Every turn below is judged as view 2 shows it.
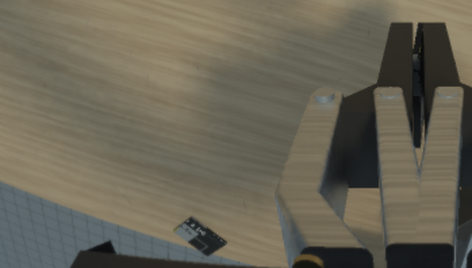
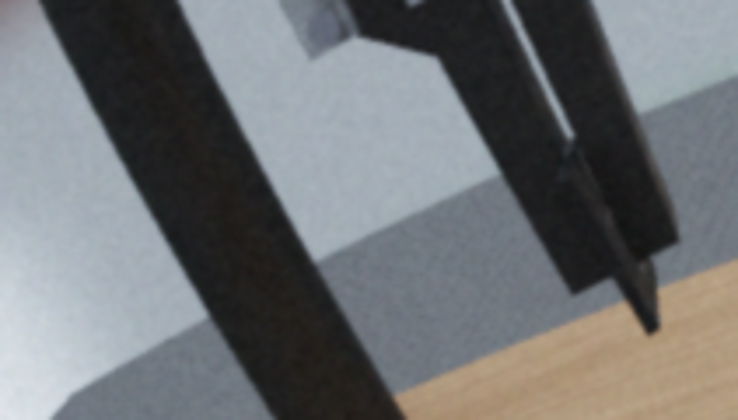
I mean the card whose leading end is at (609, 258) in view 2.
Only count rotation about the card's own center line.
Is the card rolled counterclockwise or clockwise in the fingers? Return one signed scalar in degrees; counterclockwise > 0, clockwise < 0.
4
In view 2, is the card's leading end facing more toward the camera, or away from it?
Toward
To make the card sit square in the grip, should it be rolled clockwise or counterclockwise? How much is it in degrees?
4° clockwise
